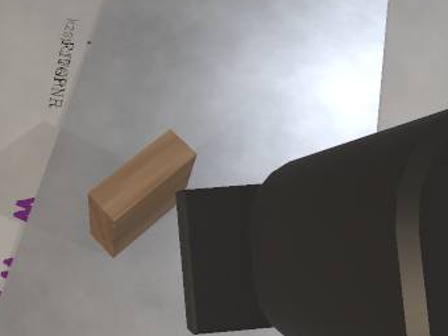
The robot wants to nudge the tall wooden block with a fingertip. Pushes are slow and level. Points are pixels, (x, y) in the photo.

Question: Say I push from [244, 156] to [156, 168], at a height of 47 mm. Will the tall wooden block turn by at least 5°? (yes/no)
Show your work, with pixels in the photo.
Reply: In the photo, it goes mostly left.
The center of mass is at [140, 196]. Projected to the push's height, it's at [141, 185].
The push's line passes above the center of mass.
Pushing left, above the center of mass, turns it counterclockwise.
Answer: yes
